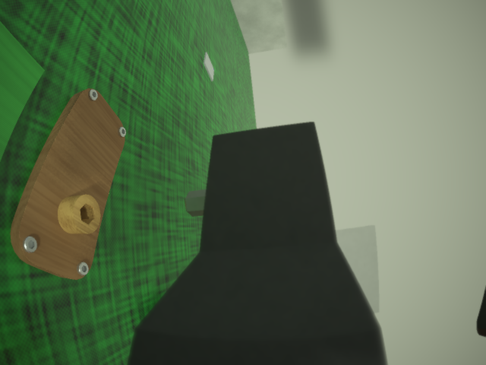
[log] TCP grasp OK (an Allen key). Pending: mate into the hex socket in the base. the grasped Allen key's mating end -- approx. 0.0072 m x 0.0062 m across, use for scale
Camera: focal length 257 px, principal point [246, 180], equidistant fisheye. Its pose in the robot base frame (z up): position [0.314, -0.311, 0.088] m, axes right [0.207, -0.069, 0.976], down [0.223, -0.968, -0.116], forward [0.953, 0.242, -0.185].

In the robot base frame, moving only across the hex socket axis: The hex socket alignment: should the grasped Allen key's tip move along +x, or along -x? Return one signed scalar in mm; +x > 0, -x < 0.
0.5
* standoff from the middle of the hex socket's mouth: 41.7 mm
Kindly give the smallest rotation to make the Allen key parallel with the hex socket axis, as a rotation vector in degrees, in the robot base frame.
[0, 1, 0]
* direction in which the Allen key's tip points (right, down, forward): [-0.97, 0.12, 0.21]
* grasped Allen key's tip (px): [189, 204]
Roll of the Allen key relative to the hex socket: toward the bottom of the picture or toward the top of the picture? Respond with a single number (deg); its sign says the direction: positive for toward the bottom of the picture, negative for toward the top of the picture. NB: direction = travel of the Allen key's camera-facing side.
2
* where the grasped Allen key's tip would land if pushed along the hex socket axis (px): [86, 212]
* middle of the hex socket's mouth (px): [87, 214]
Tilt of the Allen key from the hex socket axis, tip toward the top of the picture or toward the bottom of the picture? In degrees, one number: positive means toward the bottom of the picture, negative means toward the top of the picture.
0
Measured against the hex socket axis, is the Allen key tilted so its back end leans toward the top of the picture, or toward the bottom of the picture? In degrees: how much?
0°
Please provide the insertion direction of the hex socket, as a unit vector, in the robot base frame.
[0.00, 0.00, -1.00]
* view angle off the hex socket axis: 43°
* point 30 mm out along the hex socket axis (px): [155, 208]
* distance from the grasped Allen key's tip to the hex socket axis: 0.6 mm
